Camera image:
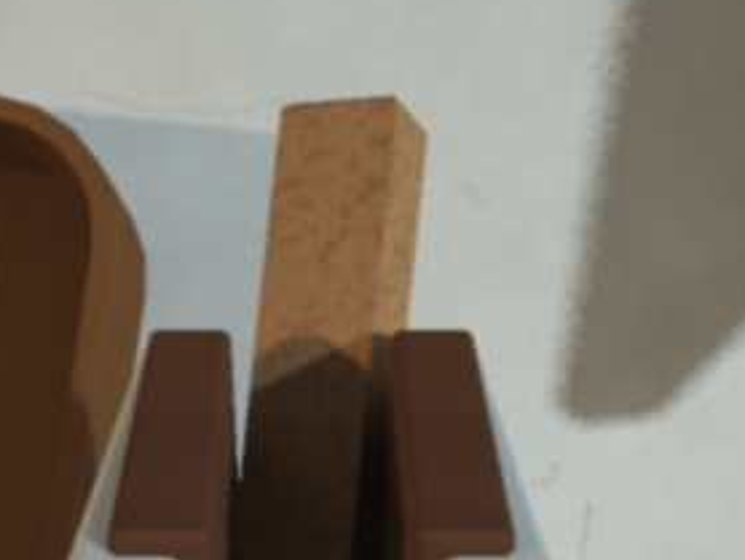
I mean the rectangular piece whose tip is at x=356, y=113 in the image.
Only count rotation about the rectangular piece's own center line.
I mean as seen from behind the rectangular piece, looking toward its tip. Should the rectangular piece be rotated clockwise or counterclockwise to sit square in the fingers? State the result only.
clockwise
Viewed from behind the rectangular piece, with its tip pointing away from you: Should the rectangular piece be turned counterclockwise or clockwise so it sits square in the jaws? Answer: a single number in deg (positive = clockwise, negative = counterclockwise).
25
